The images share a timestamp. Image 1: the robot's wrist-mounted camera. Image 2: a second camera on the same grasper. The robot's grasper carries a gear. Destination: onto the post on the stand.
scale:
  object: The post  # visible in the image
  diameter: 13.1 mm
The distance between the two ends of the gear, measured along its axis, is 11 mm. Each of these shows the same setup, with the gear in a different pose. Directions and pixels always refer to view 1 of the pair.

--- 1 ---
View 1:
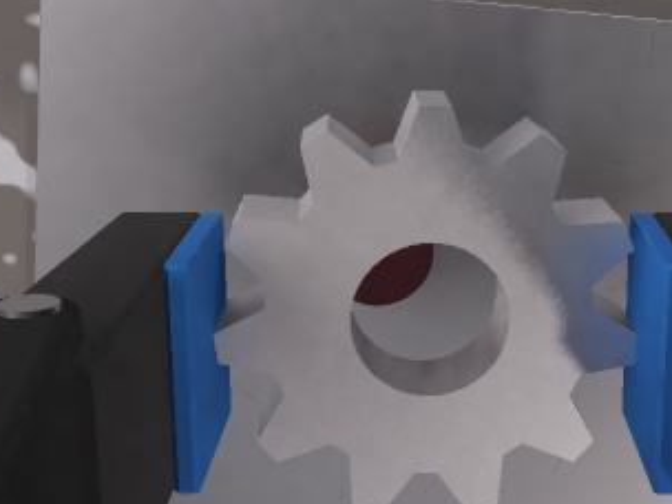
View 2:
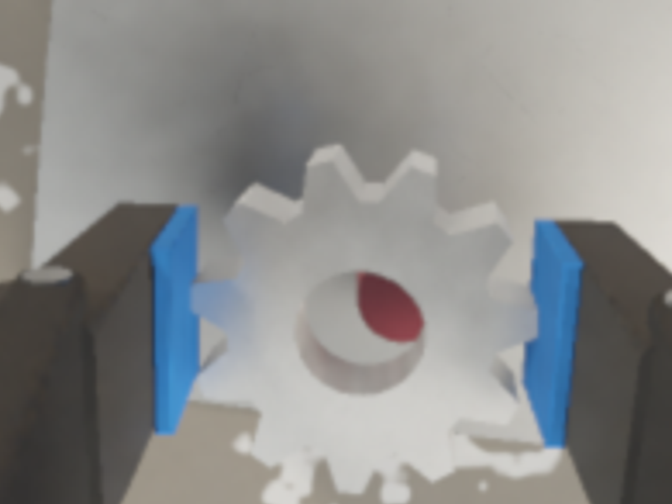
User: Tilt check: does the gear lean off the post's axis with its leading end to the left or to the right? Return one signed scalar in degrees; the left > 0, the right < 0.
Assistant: +4
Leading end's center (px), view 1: (422, 289)
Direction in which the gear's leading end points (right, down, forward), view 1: [-0.07, -0.26, 0.96]

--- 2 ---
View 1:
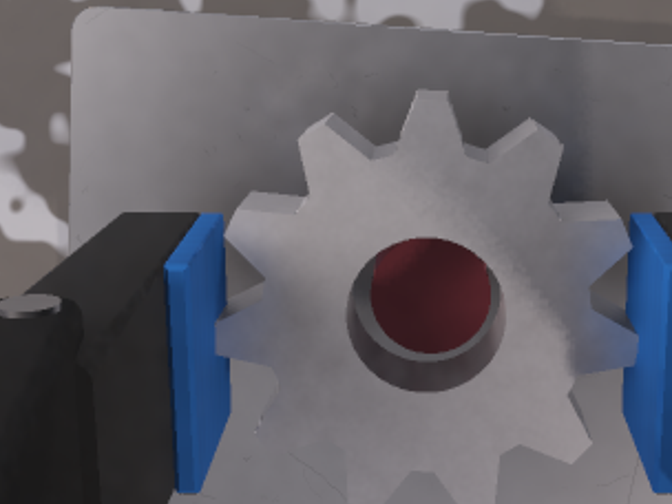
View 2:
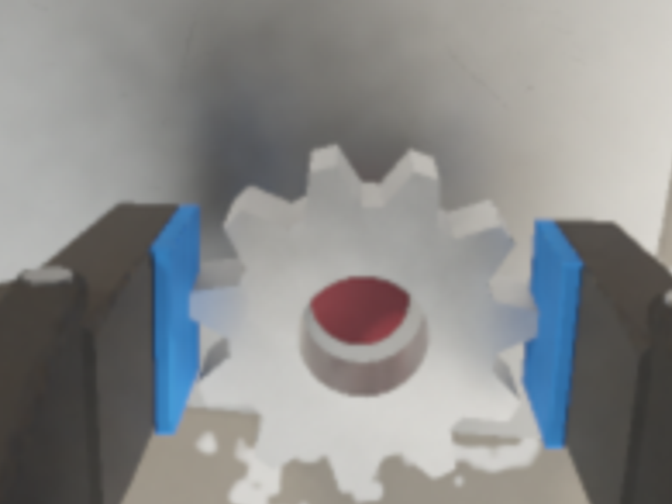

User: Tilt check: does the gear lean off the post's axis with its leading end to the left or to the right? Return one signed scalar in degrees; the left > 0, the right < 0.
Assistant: 0
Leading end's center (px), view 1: (427, 290)
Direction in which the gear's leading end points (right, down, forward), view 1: [0.01, -0.22, 0.98]
